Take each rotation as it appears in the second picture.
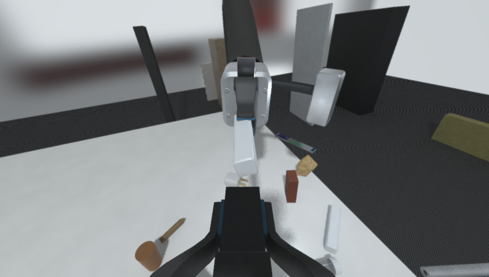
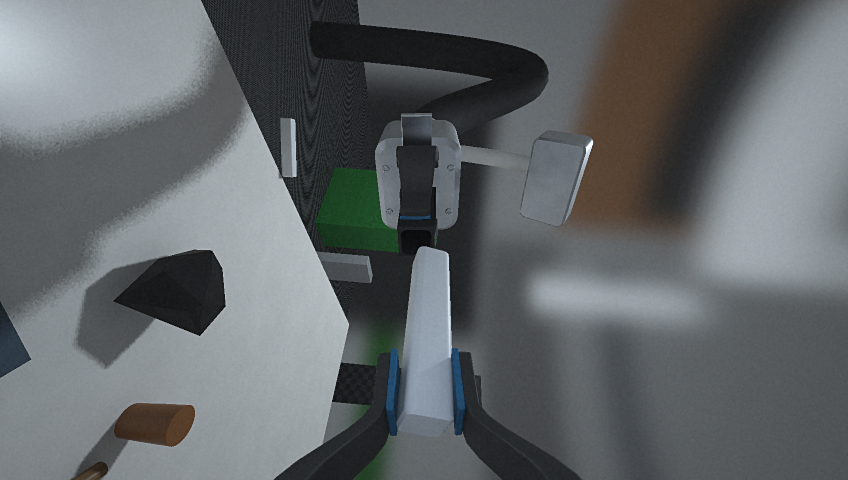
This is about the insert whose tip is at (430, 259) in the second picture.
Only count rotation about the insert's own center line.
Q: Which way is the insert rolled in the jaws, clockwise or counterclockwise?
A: Clockwise

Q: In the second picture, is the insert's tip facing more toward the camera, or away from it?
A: Away

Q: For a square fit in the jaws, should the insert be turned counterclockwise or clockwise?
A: Counterclockwise
